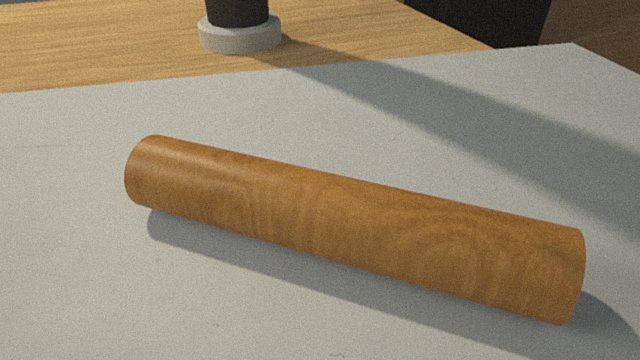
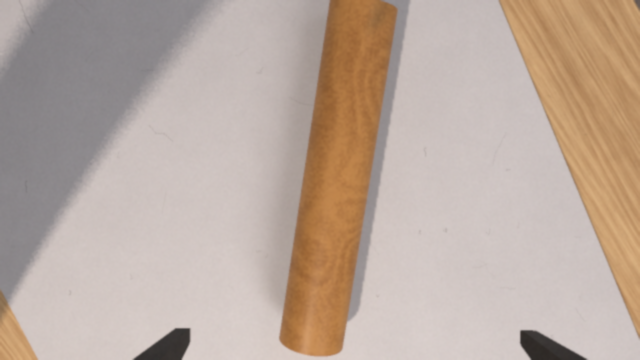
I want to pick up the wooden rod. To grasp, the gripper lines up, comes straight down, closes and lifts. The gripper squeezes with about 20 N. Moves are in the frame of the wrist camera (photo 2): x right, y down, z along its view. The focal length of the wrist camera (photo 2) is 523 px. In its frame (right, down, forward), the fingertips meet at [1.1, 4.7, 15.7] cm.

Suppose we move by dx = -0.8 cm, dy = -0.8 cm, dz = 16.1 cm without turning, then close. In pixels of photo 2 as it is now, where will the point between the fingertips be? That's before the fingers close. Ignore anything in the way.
[323, 243]

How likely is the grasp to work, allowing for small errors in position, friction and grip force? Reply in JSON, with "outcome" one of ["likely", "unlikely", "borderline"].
{"outcome": "likely"}

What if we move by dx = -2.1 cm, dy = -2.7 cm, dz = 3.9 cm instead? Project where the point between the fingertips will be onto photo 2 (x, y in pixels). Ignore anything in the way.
[292, 232]

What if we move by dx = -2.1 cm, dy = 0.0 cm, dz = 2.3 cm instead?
[289, 314]
